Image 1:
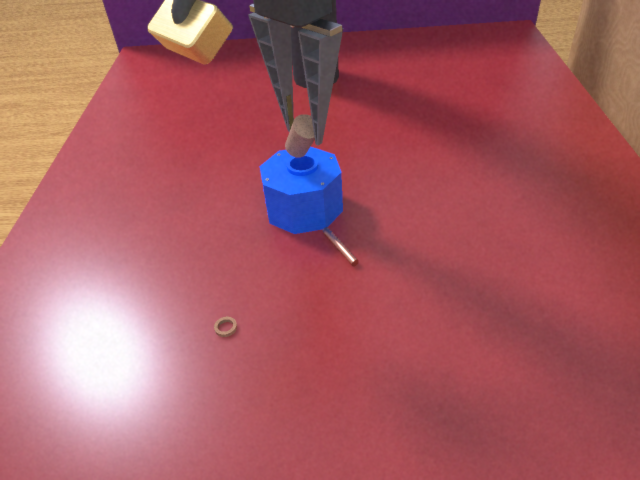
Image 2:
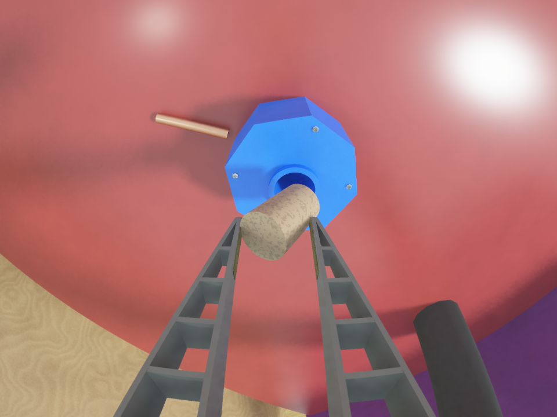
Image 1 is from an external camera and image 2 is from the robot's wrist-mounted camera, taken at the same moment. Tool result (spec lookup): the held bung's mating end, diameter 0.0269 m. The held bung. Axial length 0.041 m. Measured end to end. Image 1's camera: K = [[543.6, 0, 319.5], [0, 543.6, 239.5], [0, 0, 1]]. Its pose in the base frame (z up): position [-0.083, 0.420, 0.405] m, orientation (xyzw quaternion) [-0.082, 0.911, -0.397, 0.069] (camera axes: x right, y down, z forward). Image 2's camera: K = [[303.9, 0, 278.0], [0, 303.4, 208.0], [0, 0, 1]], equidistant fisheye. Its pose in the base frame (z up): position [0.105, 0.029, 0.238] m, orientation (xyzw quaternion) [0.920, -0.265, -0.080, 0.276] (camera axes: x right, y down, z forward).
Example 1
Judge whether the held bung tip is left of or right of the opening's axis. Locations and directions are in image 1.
Left

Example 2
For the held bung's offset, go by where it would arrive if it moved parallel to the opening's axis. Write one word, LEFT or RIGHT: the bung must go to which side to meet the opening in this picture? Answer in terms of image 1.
RIGHT

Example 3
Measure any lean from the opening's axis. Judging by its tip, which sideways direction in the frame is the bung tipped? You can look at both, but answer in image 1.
Left

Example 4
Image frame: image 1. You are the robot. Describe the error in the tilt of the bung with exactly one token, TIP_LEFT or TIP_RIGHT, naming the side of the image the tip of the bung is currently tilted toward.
TIP_LEFT

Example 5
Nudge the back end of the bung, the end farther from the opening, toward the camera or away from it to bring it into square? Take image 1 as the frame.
Away from it

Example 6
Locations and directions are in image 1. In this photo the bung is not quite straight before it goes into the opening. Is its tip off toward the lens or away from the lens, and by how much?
Away from the lens, 26.8°
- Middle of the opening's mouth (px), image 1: (302, 163)
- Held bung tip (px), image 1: (296, 147)
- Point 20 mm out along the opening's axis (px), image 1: (300, 147)
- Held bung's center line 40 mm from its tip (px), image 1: (306, 127)
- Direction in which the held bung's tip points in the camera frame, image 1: [-0.29, 0.37, 0.88]
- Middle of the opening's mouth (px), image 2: (294, 190)
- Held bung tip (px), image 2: (300, 203)
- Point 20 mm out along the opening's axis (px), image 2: (296, 207)
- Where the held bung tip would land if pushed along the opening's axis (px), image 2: (298, 186)
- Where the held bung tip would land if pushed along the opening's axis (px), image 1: (298, 163)
